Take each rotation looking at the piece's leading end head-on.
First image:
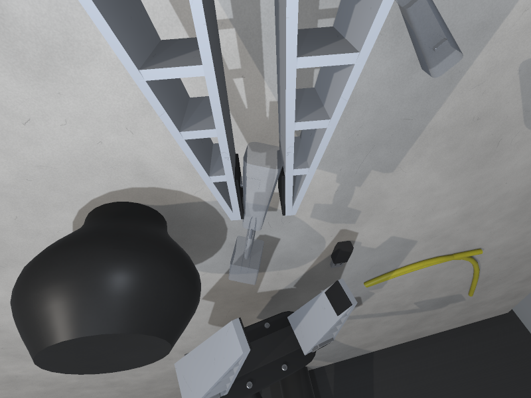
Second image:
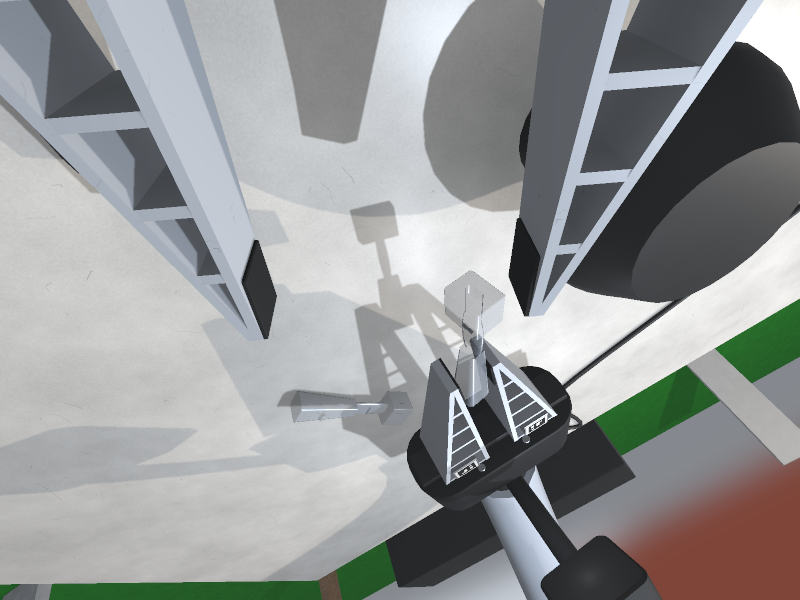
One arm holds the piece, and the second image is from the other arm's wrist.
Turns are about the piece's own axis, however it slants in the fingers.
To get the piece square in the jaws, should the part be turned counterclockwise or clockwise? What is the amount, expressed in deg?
12° clockwise
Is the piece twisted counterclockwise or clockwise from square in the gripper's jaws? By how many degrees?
12° counterclockwise
